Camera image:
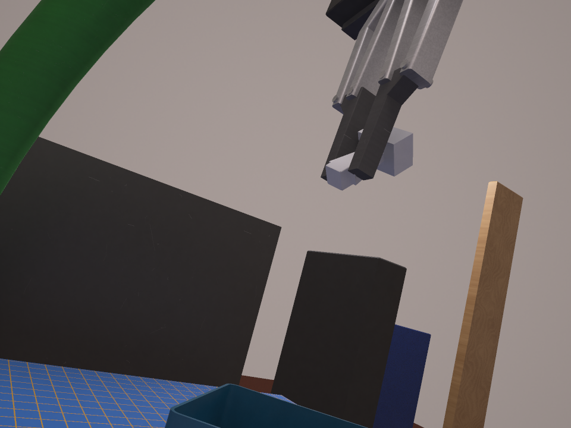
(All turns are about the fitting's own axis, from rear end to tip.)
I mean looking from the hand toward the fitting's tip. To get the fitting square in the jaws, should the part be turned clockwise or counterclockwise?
Clockwise
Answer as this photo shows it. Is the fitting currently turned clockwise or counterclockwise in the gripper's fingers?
Clockwise
